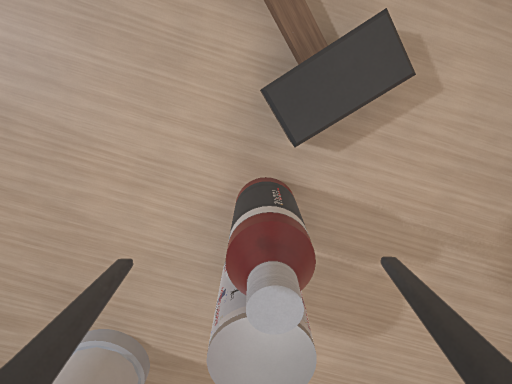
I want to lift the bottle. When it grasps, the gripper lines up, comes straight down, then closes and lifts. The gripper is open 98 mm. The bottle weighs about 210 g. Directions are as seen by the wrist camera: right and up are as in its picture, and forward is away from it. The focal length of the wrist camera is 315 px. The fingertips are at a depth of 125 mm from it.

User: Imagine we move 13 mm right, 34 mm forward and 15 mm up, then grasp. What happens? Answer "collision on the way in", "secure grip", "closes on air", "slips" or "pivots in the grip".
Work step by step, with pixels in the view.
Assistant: Open fingertips: (184, 216) and (378, 215)
Their height above the table: 131 mm
Way in: clear.
Between the pads: nothing. They close 25 mm to the side of it.
Answer: closes on air
